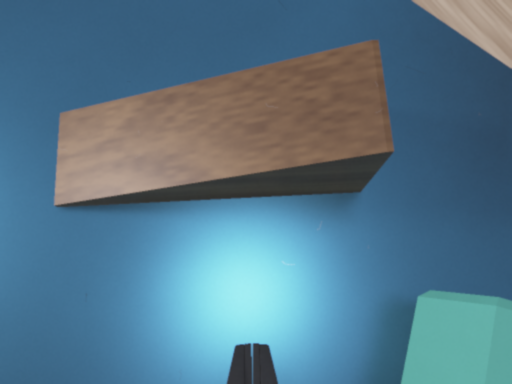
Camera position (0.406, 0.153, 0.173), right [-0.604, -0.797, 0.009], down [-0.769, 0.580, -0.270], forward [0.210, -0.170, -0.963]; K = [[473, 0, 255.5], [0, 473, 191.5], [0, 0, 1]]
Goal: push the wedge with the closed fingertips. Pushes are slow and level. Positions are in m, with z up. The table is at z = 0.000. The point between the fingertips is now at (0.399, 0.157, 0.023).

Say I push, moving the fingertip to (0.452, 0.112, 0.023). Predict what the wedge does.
It slides, and turns counterclockwise by about 5° (seen from above).

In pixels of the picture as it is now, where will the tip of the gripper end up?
(264, 135)
